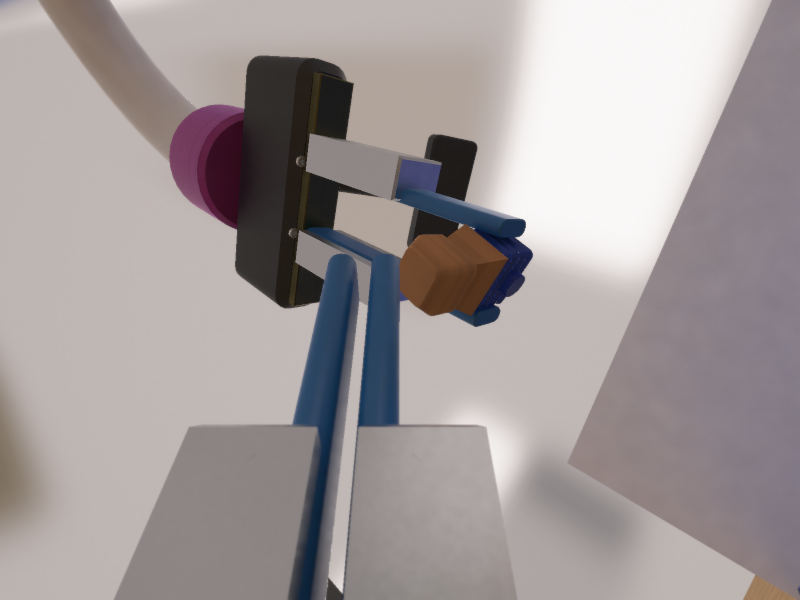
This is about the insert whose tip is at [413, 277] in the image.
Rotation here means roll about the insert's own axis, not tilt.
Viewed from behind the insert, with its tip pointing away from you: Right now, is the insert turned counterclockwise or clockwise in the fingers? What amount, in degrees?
18° counterclockwise
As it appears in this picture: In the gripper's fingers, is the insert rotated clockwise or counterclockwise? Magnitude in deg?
18° clockwise
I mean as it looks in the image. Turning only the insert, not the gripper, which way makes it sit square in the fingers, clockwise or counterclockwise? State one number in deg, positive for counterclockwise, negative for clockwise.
18
